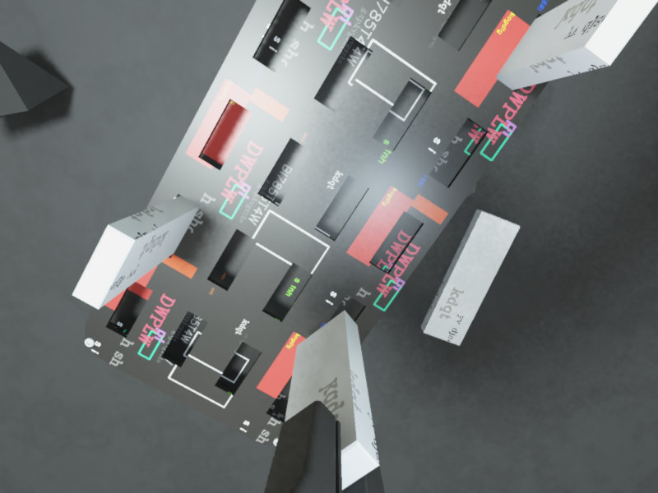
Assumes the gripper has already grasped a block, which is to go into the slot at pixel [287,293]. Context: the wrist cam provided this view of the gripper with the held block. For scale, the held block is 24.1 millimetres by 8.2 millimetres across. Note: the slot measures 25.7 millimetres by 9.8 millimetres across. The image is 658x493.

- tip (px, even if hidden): (327, 334)
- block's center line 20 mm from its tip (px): (326, 358)
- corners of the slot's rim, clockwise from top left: (292, 262), (312, 274), (281, 322), (261, 311)
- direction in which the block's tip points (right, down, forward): [0.00, -0.24, 0.97]
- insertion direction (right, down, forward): [0.00, -0.26, 0.97]
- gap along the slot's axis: 15.4 mm
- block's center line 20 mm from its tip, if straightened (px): (326, 359)
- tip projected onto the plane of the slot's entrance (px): (327, 319)
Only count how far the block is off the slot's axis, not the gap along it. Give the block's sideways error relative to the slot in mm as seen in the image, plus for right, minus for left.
+18.6 mm
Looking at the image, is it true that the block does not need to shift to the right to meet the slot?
Yes
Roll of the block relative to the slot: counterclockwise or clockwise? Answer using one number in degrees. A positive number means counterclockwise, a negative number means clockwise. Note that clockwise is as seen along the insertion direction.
-19
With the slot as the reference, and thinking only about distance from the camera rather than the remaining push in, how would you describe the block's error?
Further from the camera than the target
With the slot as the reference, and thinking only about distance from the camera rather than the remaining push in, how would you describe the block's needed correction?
Closer to the camera
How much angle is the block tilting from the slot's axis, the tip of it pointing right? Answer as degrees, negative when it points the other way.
0
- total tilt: 1°
